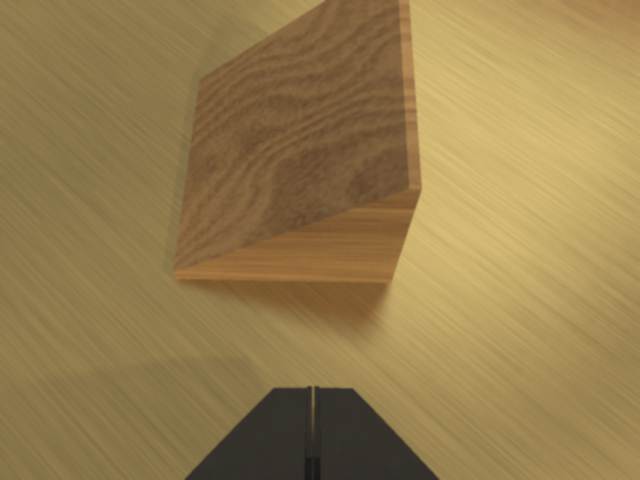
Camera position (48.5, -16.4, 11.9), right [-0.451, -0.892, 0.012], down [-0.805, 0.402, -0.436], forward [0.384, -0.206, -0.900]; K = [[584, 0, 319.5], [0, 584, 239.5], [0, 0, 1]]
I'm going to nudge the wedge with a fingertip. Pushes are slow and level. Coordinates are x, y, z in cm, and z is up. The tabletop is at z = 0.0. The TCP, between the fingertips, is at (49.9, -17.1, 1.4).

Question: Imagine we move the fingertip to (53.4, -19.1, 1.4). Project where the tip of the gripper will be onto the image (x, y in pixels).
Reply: (321, 217)

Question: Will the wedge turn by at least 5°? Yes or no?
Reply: No
